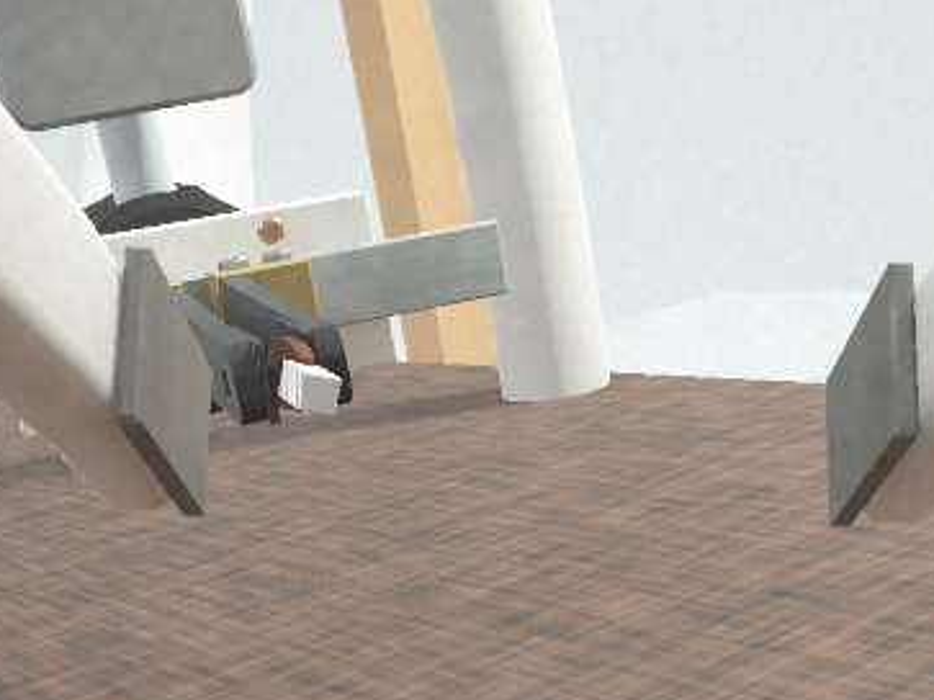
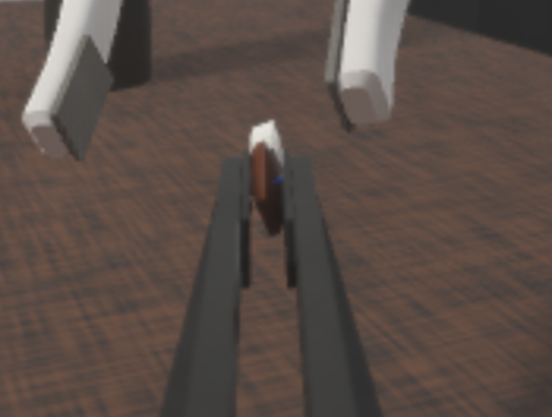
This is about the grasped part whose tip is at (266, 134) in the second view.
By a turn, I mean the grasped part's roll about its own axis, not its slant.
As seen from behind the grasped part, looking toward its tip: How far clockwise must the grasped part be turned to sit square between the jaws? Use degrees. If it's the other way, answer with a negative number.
22
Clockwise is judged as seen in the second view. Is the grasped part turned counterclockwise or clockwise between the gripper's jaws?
counterclockwise
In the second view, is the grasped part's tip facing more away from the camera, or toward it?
away
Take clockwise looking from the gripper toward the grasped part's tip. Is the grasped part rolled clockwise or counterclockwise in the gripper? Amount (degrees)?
22° counterclockwise
